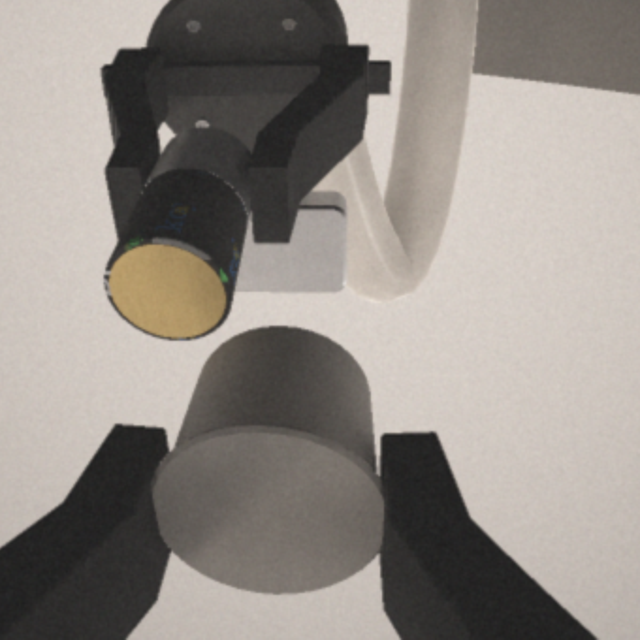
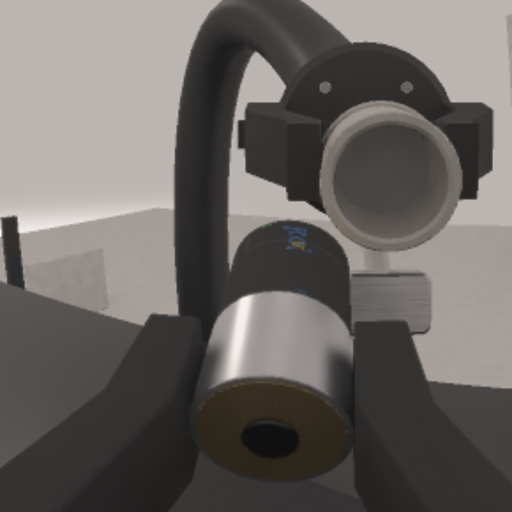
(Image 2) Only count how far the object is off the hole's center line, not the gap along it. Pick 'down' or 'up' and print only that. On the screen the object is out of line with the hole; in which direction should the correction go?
up
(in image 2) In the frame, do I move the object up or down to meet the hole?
up
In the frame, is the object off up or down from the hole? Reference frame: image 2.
down
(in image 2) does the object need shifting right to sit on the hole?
yes
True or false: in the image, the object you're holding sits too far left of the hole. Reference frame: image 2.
True
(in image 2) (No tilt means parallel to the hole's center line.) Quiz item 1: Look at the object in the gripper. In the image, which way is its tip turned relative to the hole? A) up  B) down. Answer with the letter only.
A
